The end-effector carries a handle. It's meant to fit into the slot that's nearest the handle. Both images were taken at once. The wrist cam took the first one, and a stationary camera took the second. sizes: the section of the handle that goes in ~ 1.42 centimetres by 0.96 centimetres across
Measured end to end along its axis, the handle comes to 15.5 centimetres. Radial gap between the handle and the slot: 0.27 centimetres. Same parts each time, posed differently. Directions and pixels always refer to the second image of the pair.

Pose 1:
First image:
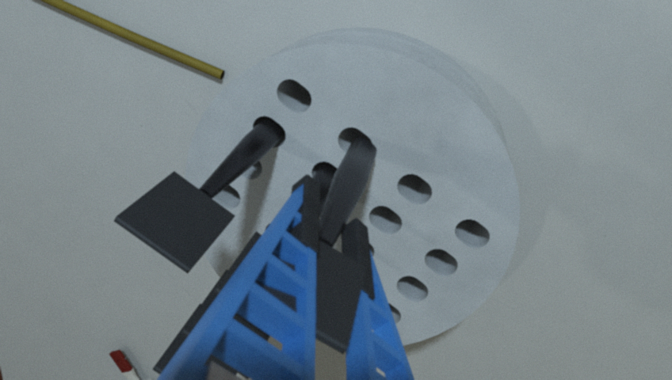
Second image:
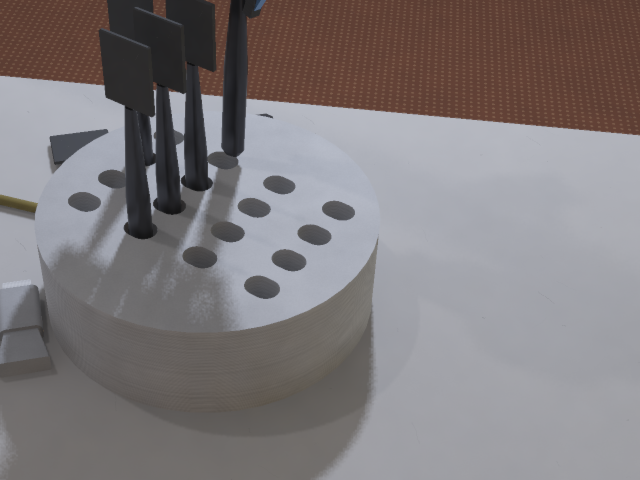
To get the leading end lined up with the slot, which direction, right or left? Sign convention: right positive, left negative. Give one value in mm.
-5.8

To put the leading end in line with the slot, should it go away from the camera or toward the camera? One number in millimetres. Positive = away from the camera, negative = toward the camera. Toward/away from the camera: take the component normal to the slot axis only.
-0.1

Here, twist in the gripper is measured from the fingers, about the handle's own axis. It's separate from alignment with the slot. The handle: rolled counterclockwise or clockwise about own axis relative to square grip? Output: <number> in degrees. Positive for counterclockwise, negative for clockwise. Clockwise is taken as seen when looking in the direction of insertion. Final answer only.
19

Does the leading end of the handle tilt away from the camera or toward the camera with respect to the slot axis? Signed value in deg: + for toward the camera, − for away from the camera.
5
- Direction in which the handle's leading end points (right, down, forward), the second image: [-0.08, 0.81, 0.59]

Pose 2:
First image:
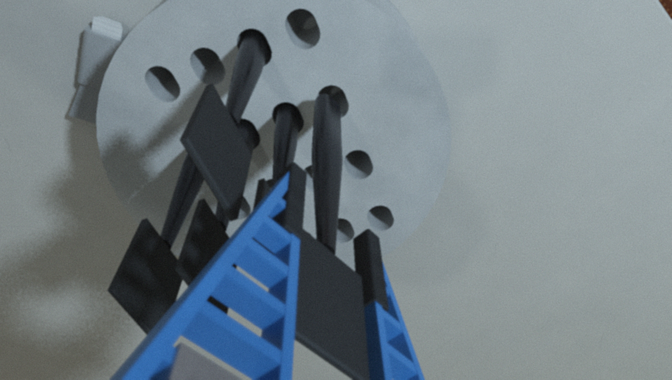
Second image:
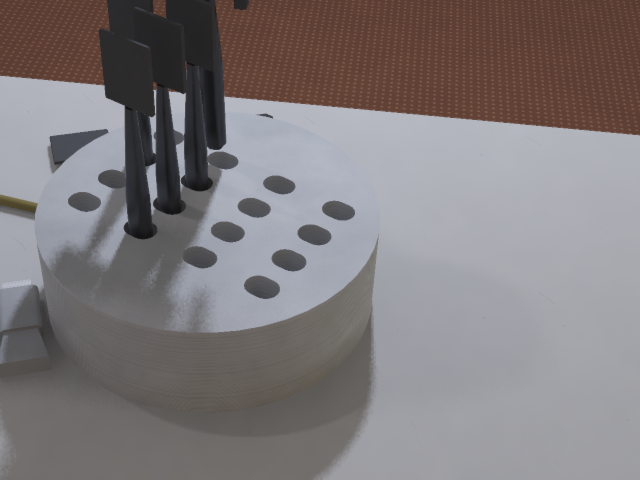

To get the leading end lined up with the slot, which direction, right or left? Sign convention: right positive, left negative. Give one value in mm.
4.5

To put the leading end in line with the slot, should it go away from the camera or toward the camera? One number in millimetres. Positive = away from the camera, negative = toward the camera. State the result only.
-1.6

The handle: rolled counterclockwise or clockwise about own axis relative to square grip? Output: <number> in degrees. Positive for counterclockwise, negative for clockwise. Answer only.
0

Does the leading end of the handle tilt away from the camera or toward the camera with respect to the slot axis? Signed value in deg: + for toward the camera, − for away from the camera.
0
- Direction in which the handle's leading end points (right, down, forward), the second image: [-0.02, 0.75, 0.66]

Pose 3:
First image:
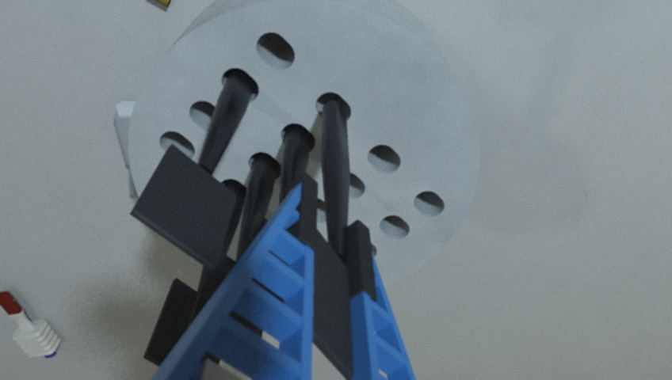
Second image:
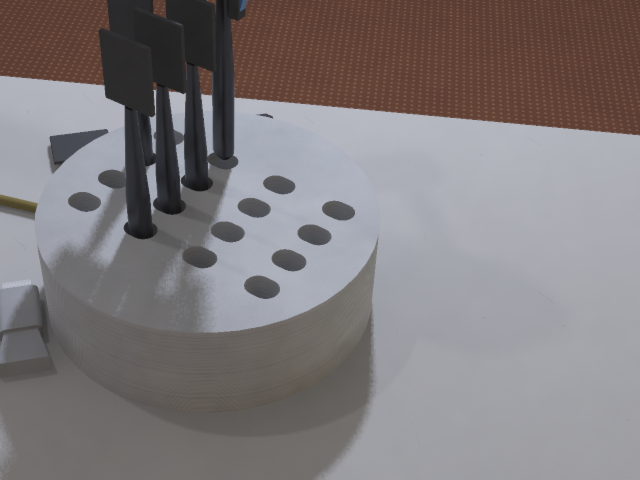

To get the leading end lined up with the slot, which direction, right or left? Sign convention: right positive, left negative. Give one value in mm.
-0.5

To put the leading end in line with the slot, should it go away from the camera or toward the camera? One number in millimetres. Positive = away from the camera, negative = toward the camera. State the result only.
-0.7

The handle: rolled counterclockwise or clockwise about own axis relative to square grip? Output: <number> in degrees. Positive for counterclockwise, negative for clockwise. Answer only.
-12

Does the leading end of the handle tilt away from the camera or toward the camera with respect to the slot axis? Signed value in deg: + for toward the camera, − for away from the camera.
2
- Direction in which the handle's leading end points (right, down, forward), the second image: [-0.05, 0.77, 0.64]

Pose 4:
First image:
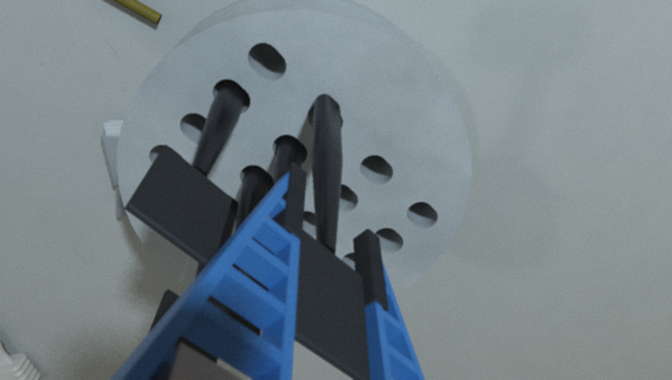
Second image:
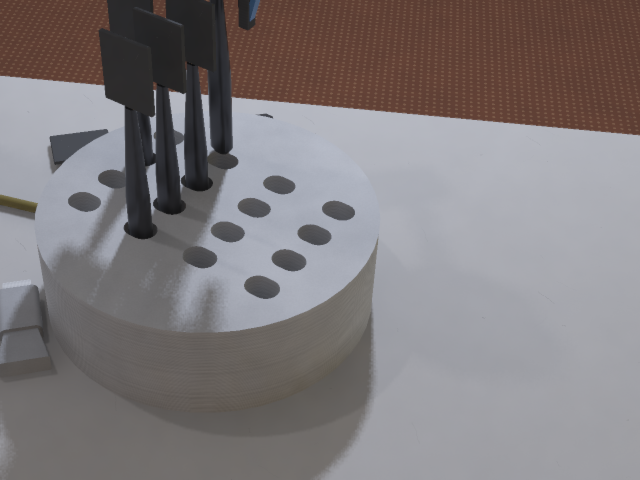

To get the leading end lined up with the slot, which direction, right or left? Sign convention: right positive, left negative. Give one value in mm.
0.4

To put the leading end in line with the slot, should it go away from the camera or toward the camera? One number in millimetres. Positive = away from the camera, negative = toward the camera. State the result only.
-9.0

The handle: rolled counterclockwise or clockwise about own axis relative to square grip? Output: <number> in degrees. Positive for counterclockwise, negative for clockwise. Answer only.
1

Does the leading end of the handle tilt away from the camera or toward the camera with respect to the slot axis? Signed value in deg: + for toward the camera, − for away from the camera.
-3
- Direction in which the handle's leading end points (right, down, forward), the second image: [-0.03, 0.72, 0.70]

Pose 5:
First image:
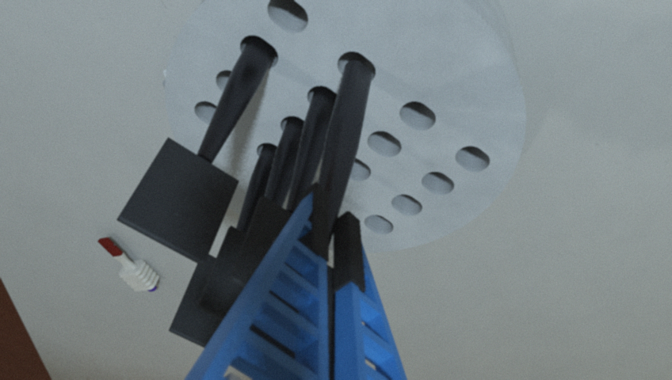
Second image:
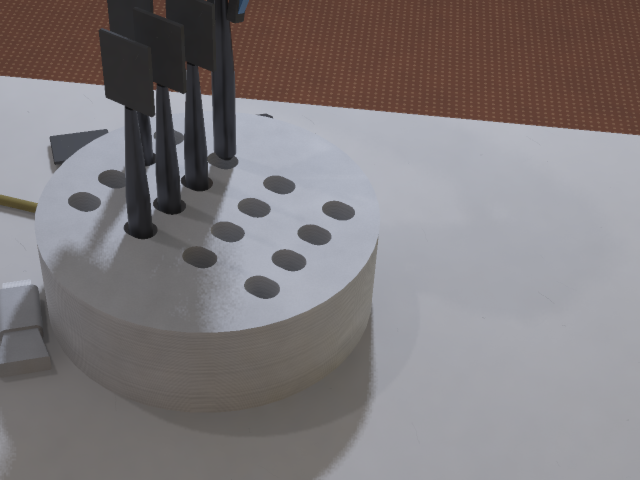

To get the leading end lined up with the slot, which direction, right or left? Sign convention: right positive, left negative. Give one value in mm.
-1.5

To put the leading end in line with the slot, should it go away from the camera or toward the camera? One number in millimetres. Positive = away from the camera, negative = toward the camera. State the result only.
-1.3

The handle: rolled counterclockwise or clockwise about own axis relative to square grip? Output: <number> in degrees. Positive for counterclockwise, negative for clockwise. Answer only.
8

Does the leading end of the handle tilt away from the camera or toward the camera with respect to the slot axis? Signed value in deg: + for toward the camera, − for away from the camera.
0
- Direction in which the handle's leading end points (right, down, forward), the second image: [-0.04, 0.75, 0.66]

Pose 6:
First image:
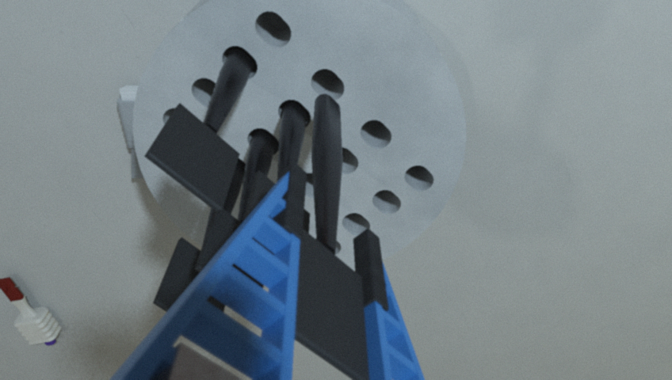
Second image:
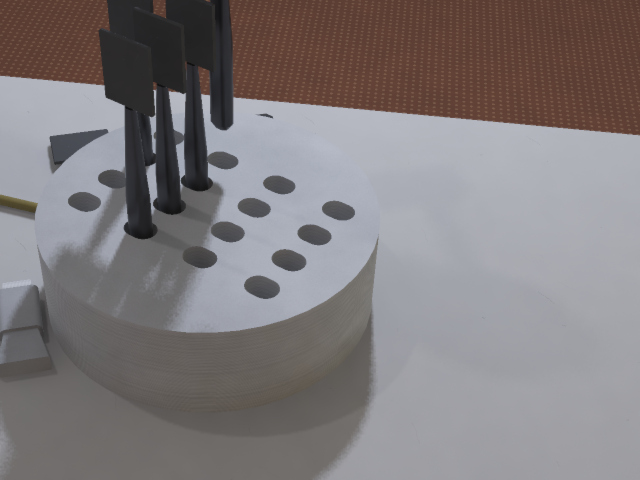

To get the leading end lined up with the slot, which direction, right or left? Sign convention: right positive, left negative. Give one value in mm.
0.0

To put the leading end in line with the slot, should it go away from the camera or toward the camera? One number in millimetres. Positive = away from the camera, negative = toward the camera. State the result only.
0.0

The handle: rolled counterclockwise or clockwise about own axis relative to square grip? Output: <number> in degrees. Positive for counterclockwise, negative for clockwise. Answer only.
0

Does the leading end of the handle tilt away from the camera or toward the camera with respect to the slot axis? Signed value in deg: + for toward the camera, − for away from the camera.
0
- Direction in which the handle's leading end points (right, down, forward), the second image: [-0.04, 0.75, 0.66]
